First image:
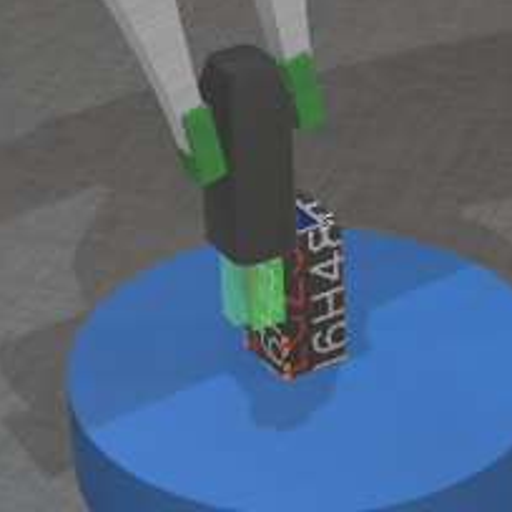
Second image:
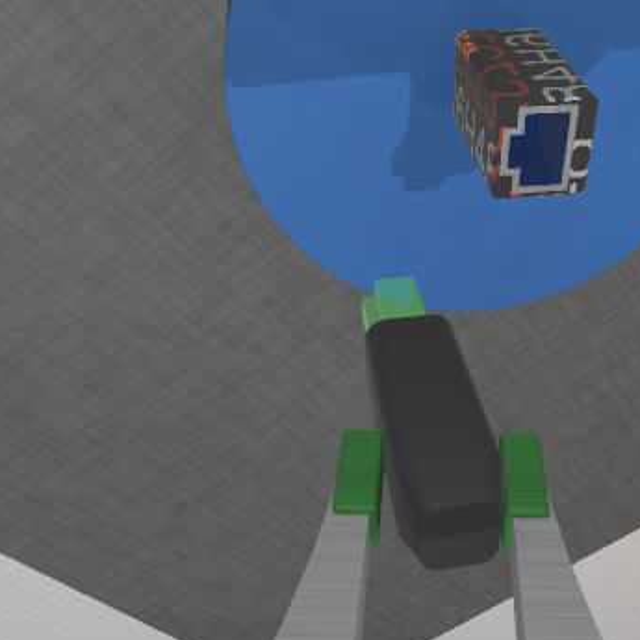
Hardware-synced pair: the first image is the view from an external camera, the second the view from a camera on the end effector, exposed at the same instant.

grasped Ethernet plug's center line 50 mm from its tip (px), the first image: x=242, y=73
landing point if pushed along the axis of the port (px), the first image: x=255, y=315
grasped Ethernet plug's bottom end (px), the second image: x=393, y=305
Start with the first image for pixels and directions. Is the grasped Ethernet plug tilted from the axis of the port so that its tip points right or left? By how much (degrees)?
0°
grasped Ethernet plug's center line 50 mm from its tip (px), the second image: x=455, y=519
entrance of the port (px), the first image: x=289, y=215
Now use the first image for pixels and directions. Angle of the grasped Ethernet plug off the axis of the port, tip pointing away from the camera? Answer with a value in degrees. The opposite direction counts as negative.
-3
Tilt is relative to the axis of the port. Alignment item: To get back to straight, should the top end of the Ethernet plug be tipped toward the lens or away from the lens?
The top end should be tipped 3° toward the lens.
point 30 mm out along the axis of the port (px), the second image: x=607, y=250
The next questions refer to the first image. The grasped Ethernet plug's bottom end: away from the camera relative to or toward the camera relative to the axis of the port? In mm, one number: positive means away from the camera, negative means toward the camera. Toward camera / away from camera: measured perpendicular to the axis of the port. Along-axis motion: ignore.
-35.7
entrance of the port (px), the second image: x=544, y=150
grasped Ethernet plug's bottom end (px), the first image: x=254, y=313
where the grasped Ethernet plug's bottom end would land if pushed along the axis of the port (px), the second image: x=393, y=304
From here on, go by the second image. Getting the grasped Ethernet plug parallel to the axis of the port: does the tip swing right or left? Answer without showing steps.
right
